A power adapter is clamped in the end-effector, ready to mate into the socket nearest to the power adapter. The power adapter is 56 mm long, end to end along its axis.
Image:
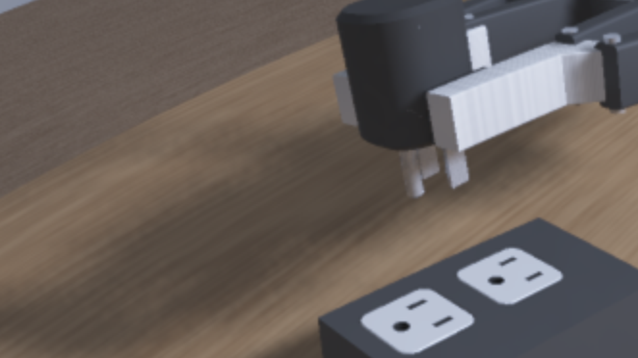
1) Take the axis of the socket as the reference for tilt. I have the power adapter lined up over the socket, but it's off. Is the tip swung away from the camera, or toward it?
Toward the camera.
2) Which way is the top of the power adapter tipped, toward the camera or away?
away
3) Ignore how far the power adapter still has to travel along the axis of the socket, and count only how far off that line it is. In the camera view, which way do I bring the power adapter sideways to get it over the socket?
To the left
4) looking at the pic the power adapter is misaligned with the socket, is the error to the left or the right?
to the right
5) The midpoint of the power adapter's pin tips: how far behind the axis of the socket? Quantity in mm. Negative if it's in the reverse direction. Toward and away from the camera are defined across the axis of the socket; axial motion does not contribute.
+4.8
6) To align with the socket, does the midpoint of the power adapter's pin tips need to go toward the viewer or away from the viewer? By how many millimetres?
Toward, 4.8 mm
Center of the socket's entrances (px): [416, 319]
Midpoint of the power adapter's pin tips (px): [431, 186]
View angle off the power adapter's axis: 66 degrees
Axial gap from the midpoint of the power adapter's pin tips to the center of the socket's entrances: 42.7 mm
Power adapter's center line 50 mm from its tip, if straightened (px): [426, 19]
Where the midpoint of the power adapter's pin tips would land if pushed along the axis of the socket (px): [435, 309]
